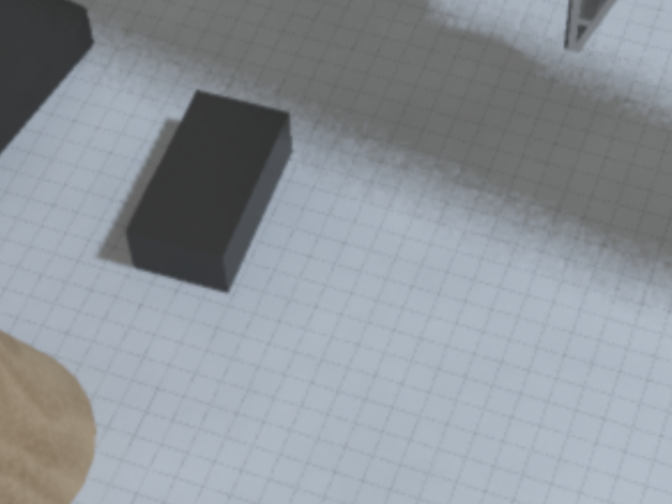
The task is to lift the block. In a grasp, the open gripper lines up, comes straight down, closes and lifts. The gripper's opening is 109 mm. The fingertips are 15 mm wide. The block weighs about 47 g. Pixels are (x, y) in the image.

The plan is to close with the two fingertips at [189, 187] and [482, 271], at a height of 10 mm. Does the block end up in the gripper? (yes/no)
no
